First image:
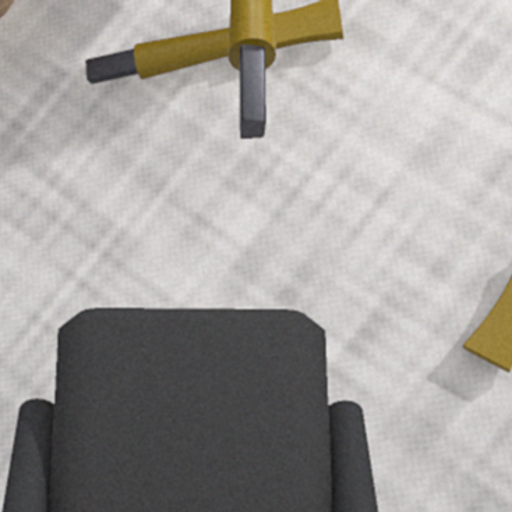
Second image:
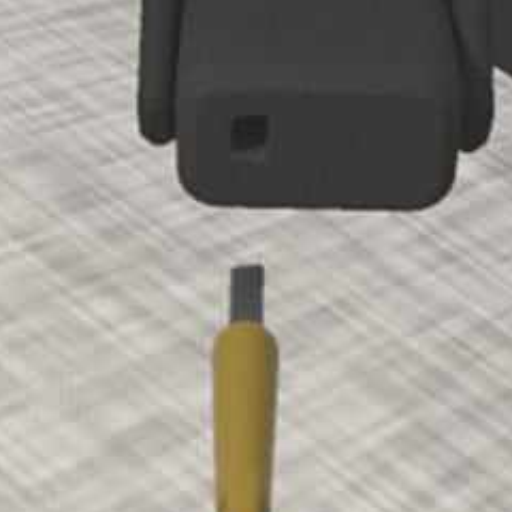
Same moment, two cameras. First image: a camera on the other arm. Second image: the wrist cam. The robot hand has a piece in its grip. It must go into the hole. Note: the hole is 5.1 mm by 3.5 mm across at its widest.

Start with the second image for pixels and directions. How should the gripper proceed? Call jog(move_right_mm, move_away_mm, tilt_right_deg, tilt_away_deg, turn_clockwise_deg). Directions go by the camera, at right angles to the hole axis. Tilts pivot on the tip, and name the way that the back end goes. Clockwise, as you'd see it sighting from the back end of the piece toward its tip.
jog(0.0, 0.1, 0, 0, 0)
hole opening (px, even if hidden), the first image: (255, 326)
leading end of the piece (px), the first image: (252, 129)
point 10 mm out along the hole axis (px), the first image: (254, 243)
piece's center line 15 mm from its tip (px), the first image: (251, 21)
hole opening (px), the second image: (249, 136)
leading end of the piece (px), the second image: (246, 283)
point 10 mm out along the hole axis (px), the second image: (248, 192)
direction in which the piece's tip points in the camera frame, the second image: [-0.01, -0.66, 0.75]
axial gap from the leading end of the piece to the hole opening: 25 mm
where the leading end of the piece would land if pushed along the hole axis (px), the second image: (249, 136)
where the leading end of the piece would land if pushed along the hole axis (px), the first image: (255, 326)
